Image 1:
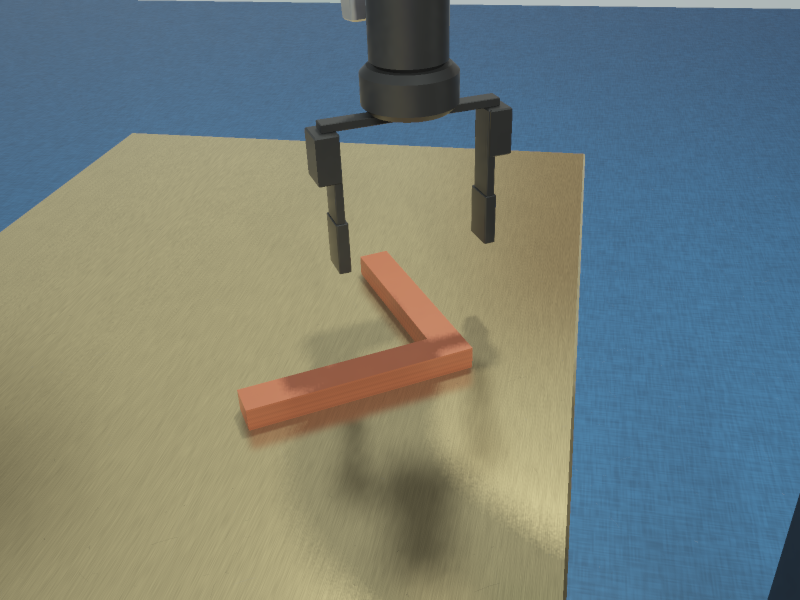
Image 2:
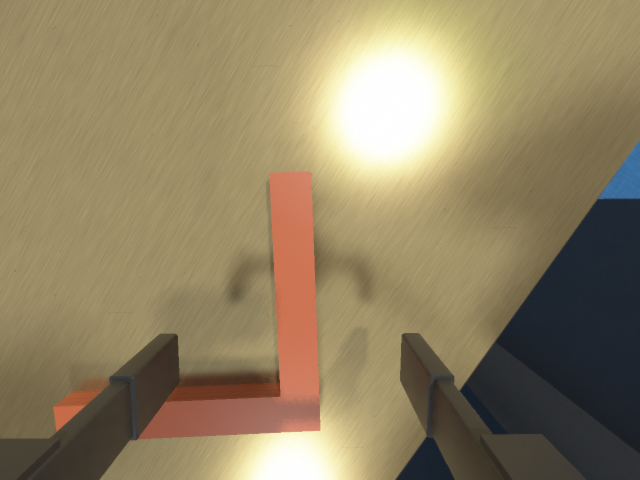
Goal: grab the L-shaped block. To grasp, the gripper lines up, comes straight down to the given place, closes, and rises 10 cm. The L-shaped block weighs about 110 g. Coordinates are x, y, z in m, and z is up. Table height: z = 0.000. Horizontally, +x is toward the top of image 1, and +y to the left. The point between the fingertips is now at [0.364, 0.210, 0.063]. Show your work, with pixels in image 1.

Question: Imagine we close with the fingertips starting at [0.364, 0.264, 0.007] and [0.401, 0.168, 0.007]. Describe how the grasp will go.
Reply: Open fingertips: [344, 316] and [466, 288]
Their height above the table: 0.007 m
Way in: clear.
The fingers overlap it by 0.010 m from their tips.
Width at the pads: 0.024 m
Once gripped, the pads press on it head-on.
Weight: about 110 g
Center of mass: [381, 339], 0.056 m horizontally from the middle of where it's gripped
The pads can hold that.
Answer: It's held firmly, and lifts cleanly.
